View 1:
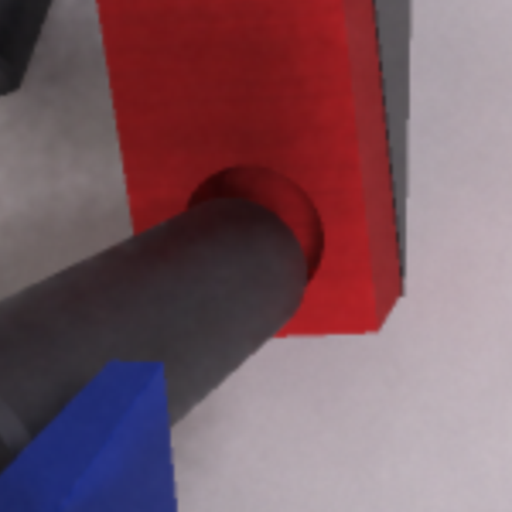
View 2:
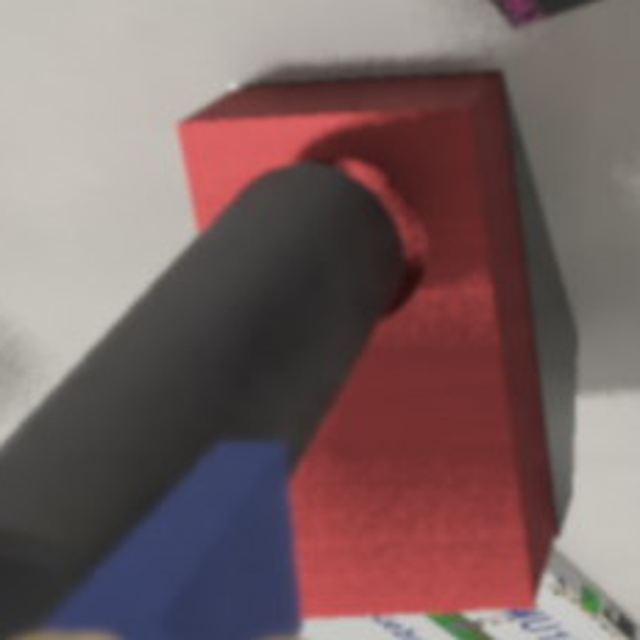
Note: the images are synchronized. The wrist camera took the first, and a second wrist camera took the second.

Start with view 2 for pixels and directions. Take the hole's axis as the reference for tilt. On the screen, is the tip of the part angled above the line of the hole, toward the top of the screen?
Yes
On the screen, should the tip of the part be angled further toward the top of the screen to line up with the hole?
No
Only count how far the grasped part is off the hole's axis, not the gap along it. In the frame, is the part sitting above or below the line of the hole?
Above
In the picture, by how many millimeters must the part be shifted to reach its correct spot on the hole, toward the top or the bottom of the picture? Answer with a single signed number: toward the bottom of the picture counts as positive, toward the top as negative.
+3 mm
